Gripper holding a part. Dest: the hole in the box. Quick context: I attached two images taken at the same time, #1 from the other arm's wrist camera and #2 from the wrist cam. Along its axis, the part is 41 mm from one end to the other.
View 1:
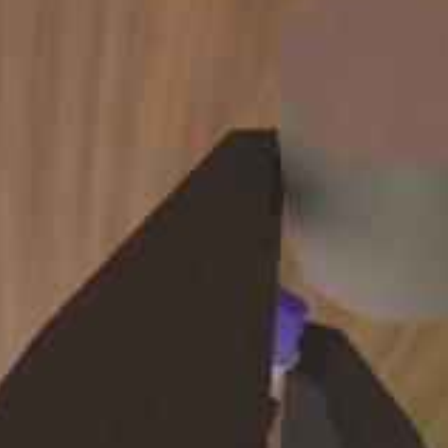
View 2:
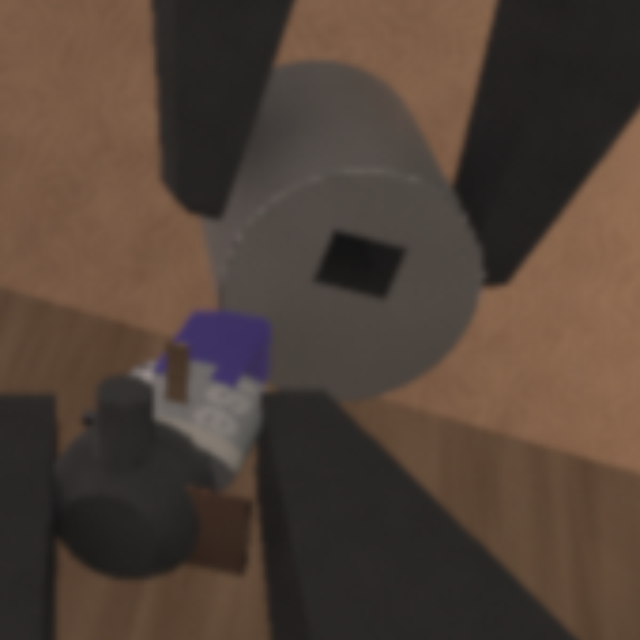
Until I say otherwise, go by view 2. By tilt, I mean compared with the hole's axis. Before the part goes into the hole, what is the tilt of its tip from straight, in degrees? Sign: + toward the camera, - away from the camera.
-11°
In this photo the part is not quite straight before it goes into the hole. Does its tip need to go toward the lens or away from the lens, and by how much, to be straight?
Toward the lens, 11°
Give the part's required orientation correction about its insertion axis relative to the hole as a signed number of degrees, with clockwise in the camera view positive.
17°
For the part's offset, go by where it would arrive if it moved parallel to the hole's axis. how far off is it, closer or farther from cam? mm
closer, 7.9 mm
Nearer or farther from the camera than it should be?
nearer
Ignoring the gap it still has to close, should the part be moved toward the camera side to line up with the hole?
No
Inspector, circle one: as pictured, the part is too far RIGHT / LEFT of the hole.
Left
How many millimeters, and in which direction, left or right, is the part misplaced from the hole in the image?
15.0 mm, left
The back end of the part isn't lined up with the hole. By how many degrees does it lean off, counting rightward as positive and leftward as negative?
-20°
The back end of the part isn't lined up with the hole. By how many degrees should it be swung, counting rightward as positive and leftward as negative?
+20°
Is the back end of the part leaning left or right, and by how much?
Left, 20°
